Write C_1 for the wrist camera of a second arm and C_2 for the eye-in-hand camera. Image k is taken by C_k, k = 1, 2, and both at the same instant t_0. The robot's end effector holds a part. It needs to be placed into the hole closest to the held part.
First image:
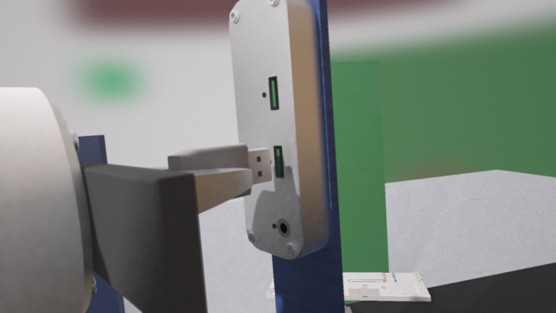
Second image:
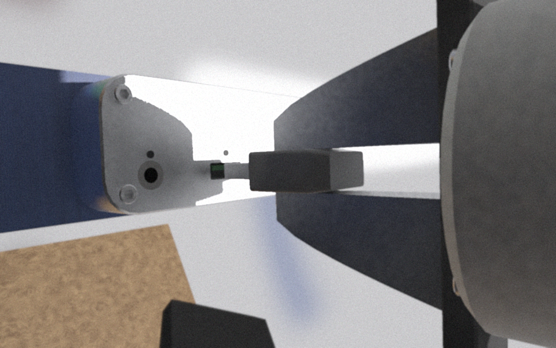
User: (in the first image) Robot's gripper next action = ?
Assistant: It's lined up and straight, so slide it straight in.
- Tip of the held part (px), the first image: [267, 164]
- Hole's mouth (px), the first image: [278, 161]
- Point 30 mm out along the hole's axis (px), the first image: [210, 173]
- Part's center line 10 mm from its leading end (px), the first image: [245, 167]
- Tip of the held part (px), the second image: [239, 170]
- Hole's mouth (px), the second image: [226, 170]
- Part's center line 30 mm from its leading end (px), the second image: [324, 170]
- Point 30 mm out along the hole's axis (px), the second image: [306, 169]
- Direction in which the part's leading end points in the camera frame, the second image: [-0.76, 0.00, 0.65]
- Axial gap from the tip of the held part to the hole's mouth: 5.7 mm
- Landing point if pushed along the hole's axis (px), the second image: [226, 170]
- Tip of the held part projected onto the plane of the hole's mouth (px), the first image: [278, 162]
